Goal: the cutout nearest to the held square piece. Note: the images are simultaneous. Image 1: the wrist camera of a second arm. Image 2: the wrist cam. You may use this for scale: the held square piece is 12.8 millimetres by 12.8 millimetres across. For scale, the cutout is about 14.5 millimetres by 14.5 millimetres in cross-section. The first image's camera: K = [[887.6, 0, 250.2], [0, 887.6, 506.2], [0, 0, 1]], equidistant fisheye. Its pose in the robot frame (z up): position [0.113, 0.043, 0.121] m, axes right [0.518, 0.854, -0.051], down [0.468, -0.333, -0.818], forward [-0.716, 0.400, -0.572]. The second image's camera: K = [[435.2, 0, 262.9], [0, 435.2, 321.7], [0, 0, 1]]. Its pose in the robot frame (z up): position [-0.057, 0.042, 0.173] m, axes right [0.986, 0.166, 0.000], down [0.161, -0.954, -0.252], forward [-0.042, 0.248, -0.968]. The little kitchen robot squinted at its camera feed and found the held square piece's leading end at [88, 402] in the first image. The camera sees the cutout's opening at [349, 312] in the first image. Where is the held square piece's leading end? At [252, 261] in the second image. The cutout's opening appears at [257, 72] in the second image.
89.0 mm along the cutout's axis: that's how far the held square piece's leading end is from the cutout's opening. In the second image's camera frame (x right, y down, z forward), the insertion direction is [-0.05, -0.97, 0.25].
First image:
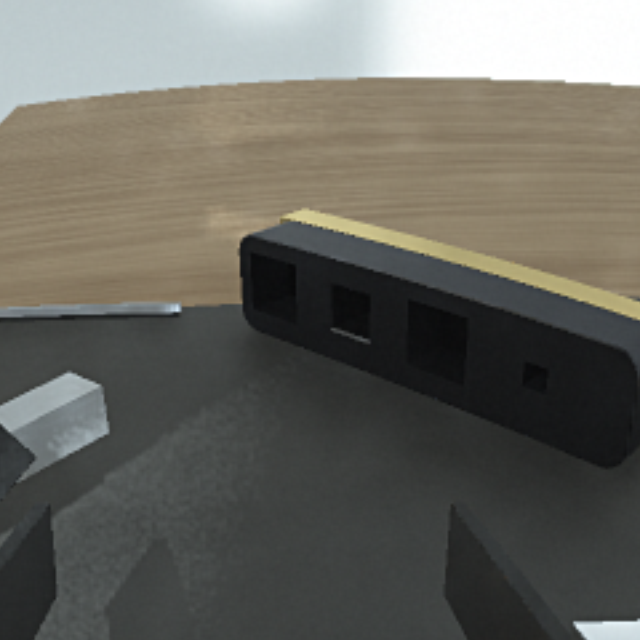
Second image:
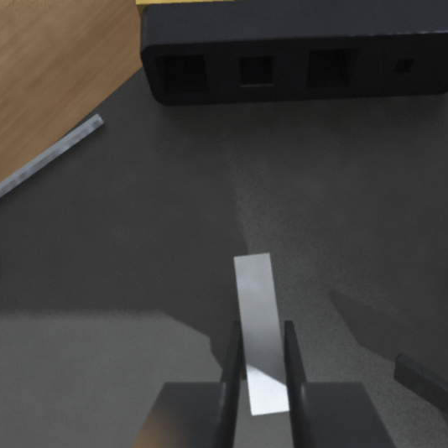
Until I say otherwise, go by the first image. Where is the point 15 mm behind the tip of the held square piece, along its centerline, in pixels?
[40, 427]

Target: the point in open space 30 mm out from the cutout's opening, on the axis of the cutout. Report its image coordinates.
[278, 343]

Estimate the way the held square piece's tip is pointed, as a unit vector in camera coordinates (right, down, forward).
[0.67, -0.45, 0.59]

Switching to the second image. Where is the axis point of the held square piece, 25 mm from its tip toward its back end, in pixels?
[260, 326]

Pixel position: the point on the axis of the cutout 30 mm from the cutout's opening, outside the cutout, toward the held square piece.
[260, 131]

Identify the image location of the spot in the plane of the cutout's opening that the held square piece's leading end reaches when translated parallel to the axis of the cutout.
[242, 65]

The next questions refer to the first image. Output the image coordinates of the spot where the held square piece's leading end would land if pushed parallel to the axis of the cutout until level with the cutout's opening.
[333, 295]

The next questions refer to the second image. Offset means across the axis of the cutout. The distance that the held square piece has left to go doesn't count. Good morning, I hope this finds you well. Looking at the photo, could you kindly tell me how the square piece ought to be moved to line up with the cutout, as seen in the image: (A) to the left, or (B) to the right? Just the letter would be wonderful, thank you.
B

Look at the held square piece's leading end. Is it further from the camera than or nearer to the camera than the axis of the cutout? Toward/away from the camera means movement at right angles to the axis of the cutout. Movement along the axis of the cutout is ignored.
Nearer

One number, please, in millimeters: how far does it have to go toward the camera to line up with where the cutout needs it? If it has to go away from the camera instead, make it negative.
-3.9 mm
